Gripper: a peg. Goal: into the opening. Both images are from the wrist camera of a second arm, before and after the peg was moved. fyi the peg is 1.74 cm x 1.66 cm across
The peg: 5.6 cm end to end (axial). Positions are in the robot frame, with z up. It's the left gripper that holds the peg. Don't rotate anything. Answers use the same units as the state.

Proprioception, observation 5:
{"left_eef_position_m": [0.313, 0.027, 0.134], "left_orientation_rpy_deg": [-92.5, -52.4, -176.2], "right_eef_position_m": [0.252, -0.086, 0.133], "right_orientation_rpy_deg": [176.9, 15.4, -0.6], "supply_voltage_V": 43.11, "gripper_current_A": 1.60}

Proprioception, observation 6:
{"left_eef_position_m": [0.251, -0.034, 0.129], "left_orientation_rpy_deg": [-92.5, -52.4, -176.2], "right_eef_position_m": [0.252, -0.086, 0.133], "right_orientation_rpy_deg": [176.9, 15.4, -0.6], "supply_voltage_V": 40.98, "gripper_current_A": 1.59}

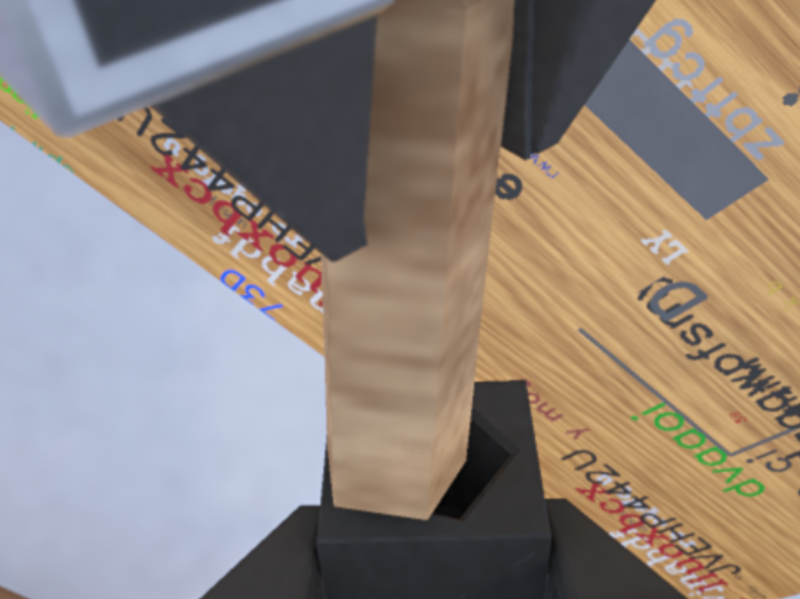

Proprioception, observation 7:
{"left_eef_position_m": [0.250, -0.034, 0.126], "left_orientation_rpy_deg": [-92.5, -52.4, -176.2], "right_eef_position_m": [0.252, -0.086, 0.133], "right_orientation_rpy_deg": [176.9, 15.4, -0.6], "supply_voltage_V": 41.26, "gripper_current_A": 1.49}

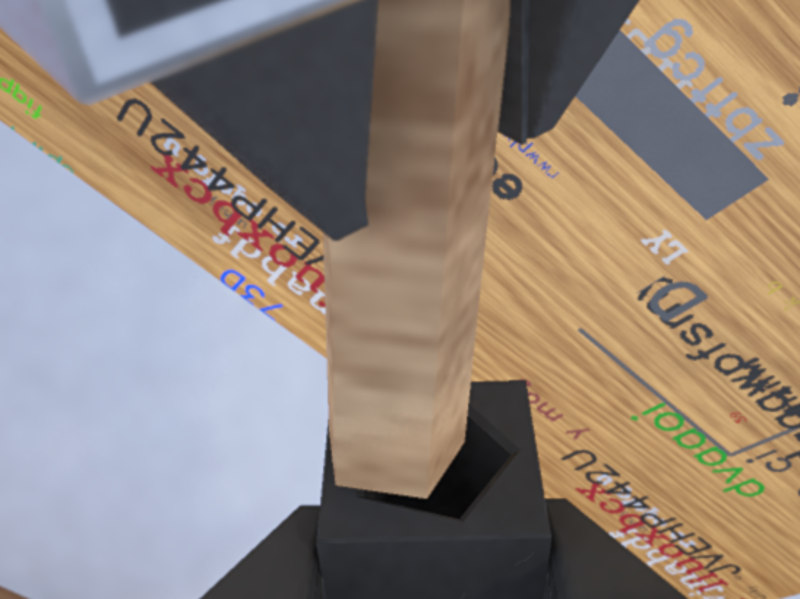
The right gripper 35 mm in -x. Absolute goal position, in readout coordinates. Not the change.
[0.217, -0.086, 0.133]
